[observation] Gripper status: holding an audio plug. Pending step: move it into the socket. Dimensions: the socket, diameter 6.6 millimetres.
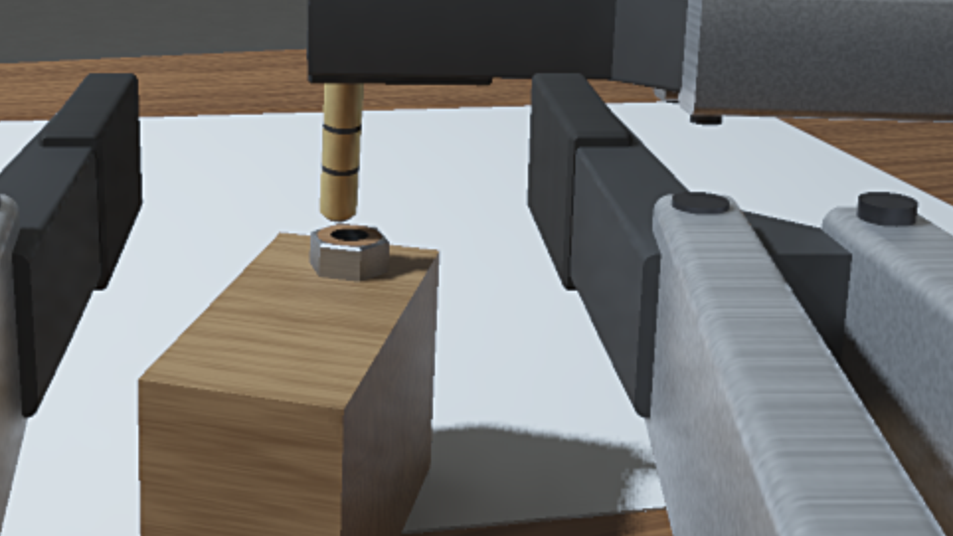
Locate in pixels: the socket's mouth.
(349, 235)
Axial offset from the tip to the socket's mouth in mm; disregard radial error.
3 mm
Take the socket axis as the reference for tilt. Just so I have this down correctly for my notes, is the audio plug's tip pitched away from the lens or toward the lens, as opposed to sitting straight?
Away
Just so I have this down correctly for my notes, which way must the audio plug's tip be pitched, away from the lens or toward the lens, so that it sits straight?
Toward
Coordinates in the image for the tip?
(337, 216)
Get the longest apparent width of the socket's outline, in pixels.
39
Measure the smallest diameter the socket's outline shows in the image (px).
13
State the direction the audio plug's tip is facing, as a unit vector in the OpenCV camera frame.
[-0.04, 0.91, 0.42]
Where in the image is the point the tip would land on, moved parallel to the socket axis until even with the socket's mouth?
(337, 235)
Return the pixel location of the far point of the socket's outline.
(349, 228)
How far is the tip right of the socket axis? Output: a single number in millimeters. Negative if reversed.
-2
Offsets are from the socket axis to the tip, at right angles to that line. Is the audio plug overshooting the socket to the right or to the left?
left
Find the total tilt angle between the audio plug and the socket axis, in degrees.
9
